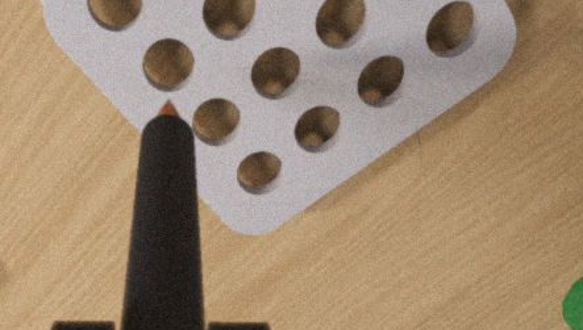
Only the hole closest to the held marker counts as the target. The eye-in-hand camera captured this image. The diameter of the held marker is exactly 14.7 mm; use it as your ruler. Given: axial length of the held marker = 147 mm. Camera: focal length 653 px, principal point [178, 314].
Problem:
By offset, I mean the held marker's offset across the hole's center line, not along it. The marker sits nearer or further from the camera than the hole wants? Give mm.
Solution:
Nearer, 1.2 mm.
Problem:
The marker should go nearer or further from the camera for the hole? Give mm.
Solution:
Further, 1.2 mm.
